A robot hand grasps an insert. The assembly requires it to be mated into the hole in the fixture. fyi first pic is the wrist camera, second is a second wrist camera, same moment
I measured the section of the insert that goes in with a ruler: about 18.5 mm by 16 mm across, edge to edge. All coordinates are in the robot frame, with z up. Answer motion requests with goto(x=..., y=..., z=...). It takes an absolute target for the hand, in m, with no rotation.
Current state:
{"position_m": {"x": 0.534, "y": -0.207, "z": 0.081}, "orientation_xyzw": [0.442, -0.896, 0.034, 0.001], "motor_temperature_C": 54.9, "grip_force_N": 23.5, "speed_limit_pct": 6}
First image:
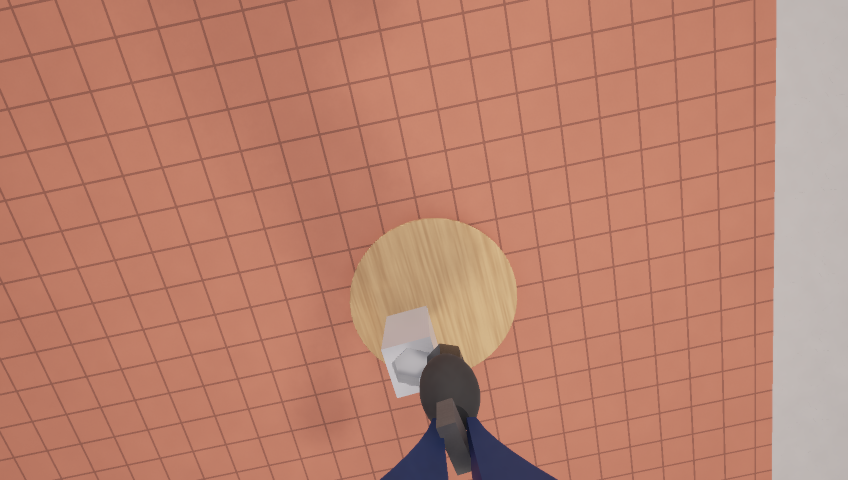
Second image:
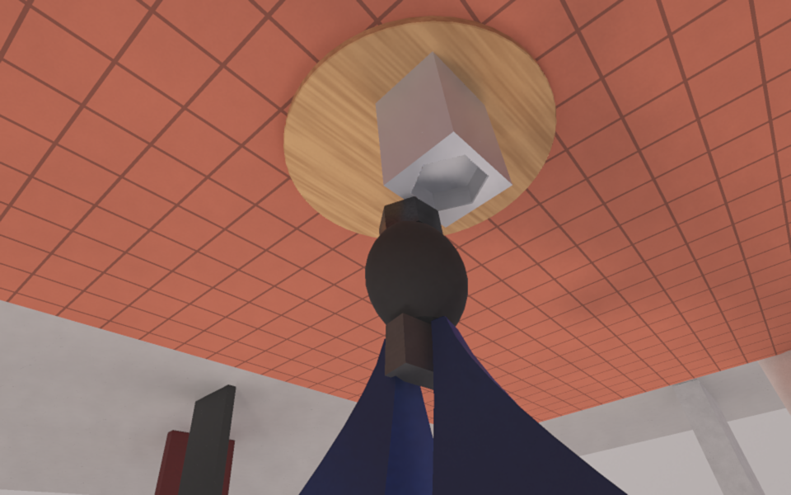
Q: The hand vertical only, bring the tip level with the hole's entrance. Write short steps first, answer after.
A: Now at {"x": 0.534, "y": -0.207, "z": 0.081}
Move by {"x": 0.000, "y": 0.000, "z": -0.001}
x: 0.534 + 0.000 = 0.534
y: -0.207 + 0.000 = -0.207
z: 0.081 - 0.001 = 0.080
Answer: goto(x=0.534, y=-0.207, z=0.080)
